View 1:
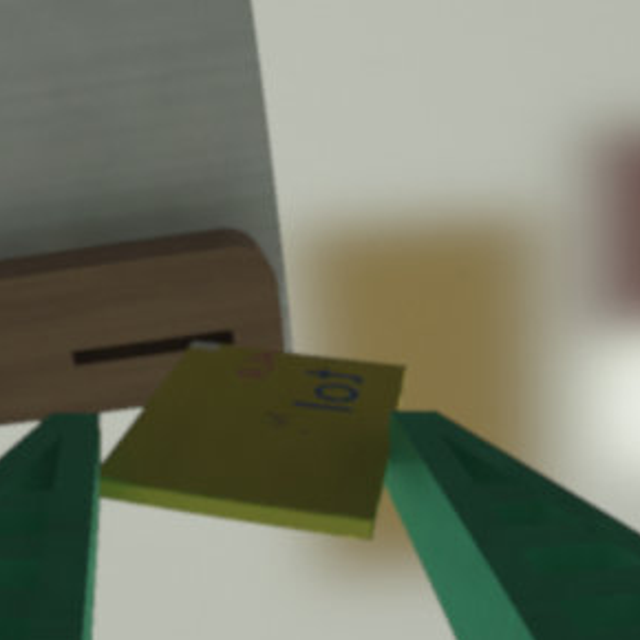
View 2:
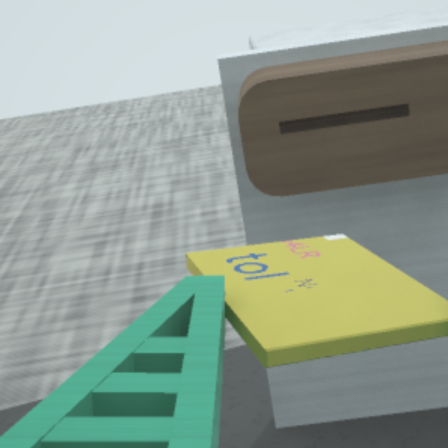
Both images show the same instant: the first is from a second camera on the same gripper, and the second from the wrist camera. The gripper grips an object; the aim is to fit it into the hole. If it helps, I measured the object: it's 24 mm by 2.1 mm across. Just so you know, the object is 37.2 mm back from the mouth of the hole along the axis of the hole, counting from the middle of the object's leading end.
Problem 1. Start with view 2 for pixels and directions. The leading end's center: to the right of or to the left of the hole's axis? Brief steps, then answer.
Leading end at (266, 249), hole at (344, 119)
Gap along the axis ≈ 37.2 mm
Pushed straight in, it lands at (261, 172)
Its miss has a component of 93.7 px to the left
Scale that way ≈ 5.31 px/mm
Offset = 93.7 / 5.31 = 17.6 mm
So: left
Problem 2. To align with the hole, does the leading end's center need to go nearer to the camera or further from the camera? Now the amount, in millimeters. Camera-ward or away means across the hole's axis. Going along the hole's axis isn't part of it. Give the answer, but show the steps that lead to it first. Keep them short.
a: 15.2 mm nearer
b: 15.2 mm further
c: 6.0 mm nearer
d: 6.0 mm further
View 2: leading end at (266, 249), hole at (344, 119)
View 1: leading end at (298, 361), hole at (153, 347)
Let g be the gap along the axis, d the offset away from view 2's camera, and s the offset to the right in view 2
s ≈ -17.6 mm
In view 2 it looks 11.3 mm out along the axis: 0.26 g + 0.94 d + 0.23 s = 11.3
In view 1 it looks 2.3 mm out along the axis: 0.31 g - 0.93 d + 0.21 s = 2.3
Solving: g = 37.3 mm, d = 6.0 mm
So: c
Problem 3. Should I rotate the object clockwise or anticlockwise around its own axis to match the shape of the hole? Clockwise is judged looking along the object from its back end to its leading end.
anticlockwise
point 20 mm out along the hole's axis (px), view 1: (155, 395)
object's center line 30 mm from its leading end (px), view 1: (233, 498)
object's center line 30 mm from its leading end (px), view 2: (363, 333)
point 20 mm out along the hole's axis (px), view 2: (359, 147)
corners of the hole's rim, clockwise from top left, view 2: (278, 121), (408, 103), (409, 116), (280, 134)
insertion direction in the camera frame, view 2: [0.00, -0.33, 0.95]
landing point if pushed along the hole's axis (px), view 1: (258, 280)
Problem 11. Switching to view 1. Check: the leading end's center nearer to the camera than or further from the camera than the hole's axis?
nearer
